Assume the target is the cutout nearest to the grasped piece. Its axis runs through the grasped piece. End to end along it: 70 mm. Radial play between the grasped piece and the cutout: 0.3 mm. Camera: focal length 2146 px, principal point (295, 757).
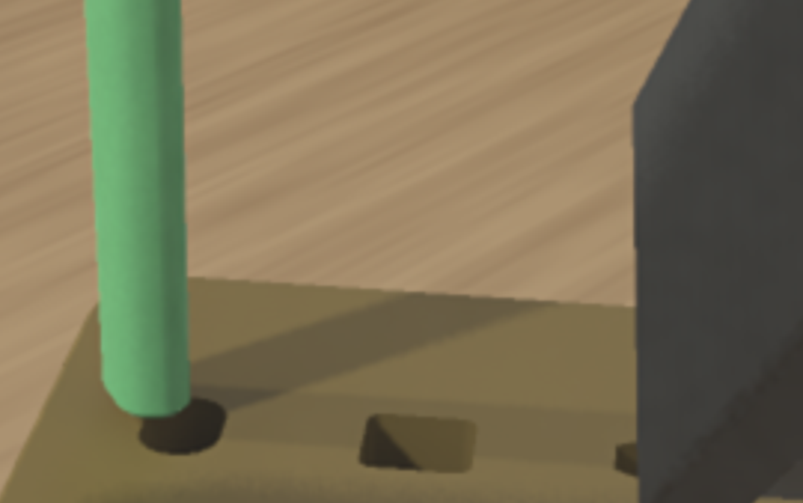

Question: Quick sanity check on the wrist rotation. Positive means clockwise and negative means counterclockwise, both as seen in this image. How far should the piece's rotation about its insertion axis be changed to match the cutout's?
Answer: 30°

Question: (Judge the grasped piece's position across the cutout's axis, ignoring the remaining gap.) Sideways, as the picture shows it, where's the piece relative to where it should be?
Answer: Too far left

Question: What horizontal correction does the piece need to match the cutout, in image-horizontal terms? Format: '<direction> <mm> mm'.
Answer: right 3.0 mm

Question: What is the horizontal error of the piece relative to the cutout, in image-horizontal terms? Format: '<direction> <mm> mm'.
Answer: left 3.0 mm

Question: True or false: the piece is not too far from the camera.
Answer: False

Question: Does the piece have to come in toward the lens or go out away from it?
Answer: in
